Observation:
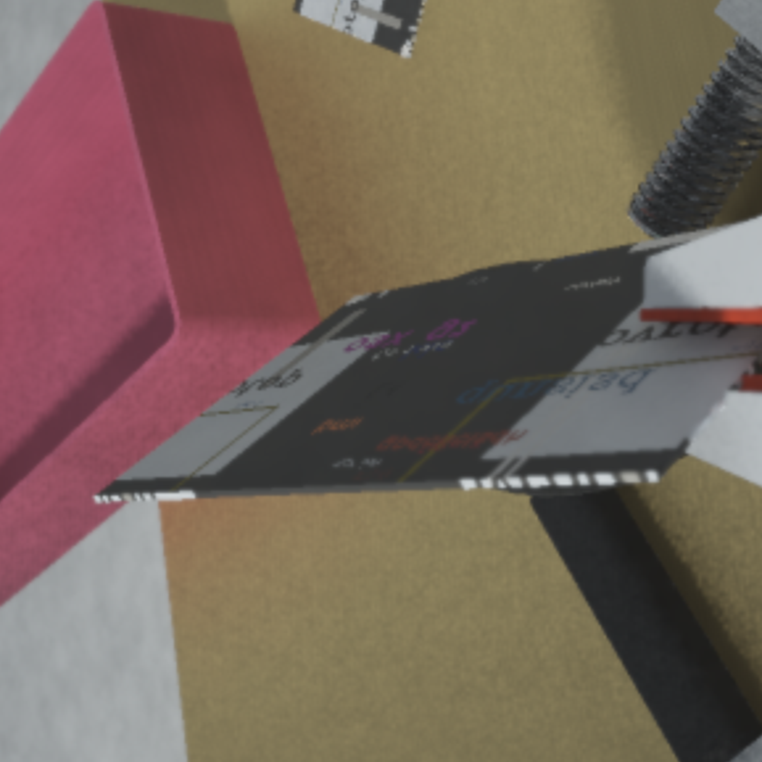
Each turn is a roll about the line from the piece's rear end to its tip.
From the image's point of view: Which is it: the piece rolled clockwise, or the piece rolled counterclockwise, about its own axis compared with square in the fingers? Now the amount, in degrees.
31 degrees counterclockwise
